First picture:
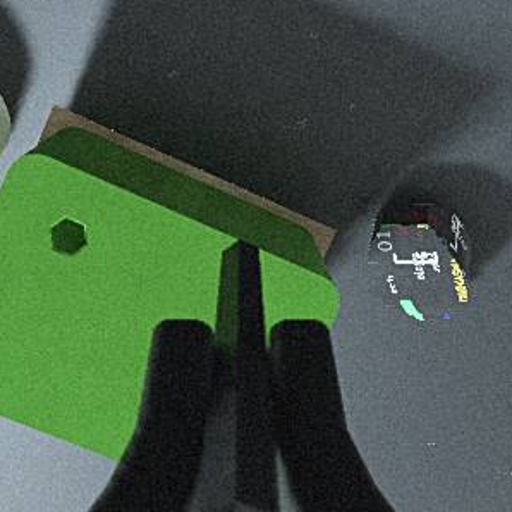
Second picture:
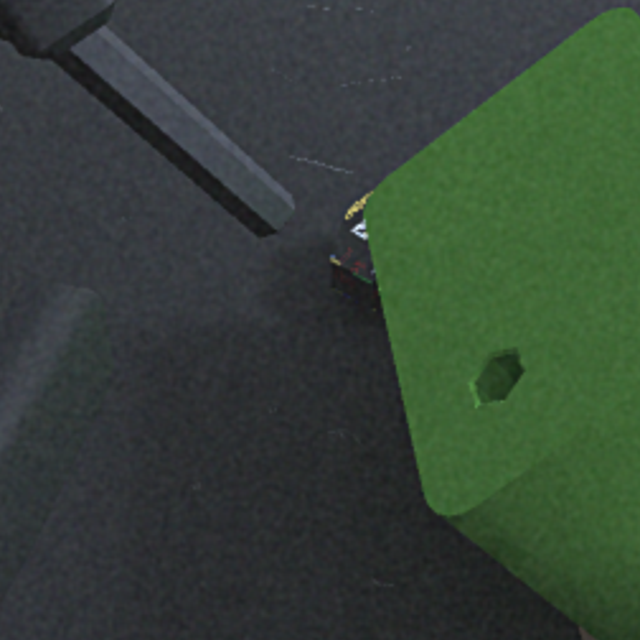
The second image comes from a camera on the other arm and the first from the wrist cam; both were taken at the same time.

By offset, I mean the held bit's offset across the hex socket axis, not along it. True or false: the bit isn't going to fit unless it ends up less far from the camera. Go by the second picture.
True
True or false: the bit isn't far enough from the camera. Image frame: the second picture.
False
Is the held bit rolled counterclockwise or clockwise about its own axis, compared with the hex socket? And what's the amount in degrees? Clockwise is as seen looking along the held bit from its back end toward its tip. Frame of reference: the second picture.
Counterclockwise, 2°
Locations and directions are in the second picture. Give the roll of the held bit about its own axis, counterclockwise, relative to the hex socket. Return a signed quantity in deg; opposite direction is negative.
2
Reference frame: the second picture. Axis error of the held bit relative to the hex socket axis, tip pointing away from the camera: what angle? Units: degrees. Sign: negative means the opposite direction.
2
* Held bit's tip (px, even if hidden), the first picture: (241, 259)
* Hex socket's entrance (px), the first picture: (67, 237)
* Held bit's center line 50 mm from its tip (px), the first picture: (241, 403)
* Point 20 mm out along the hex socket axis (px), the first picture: (44, 270)
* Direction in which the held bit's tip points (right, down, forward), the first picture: [0.00, -0.21, 0.98]
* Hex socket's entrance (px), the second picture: (496, 376)
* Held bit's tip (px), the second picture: (277, 219)
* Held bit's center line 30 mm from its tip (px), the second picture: (110, 71)
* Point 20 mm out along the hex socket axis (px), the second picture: (392, 278)
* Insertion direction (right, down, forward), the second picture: [0.57, 0.65, 0.50]
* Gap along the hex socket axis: 19.2 mm
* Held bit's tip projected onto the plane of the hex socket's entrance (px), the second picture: (368, 300)
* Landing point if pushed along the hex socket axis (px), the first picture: (238, 228)
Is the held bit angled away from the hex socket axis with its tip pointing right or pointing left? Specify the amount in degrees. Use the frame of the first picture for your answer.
Right, 2°
